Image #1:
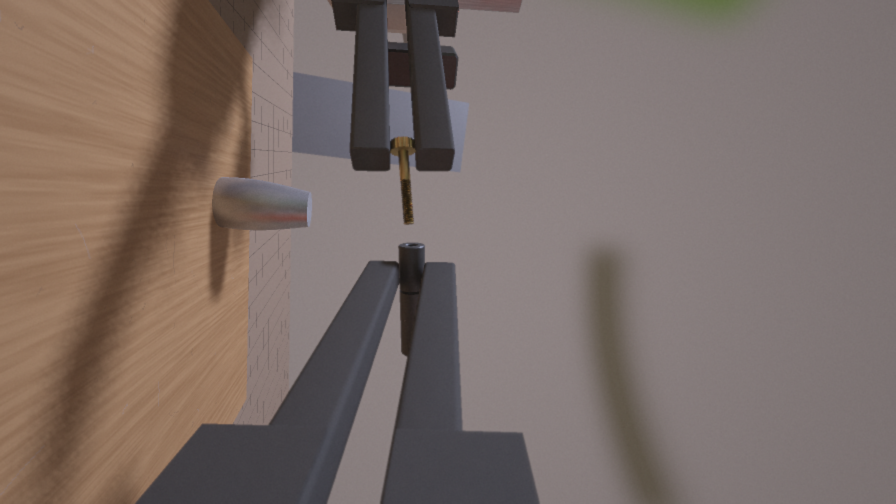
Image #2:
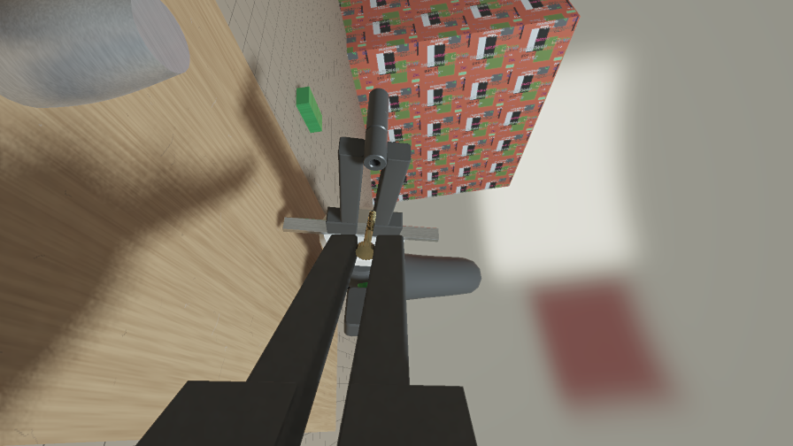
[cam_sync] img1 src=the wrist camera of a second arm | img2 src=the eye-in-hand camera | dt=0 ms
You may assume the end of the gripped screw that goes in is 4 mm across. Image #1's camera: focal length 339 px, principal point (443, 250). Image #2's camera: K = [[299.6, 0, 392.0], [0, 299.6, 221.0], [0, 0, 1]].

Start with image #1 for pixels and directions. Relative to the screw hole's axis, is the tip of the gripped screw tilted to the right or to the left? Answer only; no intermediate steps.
right

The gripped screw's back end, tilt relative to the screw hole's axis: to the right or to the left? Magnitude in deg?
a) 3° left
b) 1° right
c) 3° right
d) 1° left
a

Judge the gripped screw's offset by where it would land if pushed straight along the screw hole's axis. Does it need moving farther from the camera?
Yes.

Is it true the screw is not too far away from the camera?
Yes

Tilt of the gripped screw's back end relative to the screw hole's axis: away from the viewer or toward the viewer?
away

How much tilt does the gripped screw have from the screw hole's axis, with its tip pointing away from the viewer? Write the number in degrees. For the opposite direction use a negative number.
-20

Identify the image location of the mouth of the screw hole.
(411, 244)

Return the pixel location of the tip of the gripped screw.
(408, 223)

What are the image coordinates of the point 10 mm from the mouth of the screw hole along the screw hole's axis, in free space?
(411, 222)

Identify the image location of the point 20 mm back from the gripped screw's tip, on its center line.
(404, 170)

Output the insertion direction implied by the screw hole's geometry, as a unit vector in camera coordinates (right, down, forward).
[0.00, 0.98, 0.22]

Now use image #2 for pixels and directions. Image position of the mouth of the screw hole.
(374, 163)

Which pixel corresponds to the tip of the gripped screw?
(372, 213)

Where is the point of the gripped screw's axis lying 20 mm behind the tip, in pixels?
(368, 238)

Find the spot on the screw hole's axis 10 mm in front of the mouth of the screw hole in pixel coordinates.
(373, 179)

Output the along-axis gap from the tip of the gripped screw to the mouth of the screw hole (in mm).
13.1 mm

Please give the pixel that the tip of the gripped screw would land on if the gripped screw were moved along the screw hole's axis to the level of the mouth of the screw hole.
(373, 194)

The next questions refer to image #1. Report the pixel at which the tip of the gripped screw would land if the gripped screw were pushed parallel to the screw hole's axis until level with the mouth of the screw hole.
(409, 259)

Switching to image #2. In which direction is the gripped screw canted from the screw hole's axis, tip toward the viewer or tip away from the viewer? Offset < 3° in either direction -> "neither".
away
